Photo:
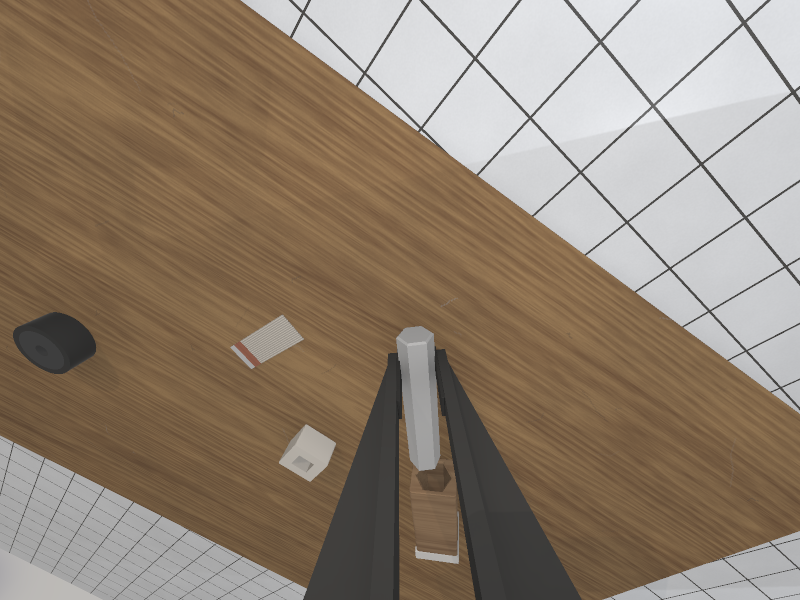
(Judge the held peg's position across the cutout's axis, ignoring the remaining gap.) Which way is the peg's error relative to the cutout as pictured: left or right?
Left
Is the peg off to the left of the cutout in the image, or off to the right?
It's off to the left.
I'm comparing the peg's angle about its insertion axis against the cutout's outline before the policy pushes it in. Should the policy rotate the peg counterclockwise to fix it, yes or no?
No.
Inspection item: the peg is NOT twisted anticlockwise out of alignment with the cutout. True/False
False
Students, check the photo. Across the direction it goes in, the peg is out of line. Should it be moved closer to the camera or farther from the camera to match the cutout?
Closer
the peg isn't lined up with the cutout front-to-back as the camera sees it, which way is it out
back, away from the camera
